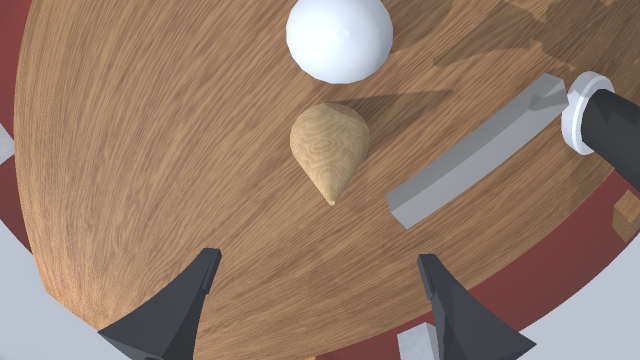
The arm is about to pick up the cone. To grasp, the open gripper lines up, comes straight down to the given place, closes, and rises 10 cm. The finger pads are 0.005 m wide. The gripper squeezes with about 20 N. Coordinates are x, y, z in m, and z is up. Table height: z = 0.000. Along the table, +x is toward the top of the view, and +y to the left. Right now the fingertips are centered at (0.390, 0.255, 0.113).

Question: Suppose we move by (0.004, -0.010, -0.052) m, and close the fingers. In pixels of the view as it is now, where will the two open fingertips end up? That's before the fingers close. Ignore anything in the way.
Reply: (261, 182) and (410, 186)

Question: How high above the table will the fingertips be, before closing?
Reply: 0.061 m

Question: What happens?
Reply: It's held firmly, and lifts cleanly.
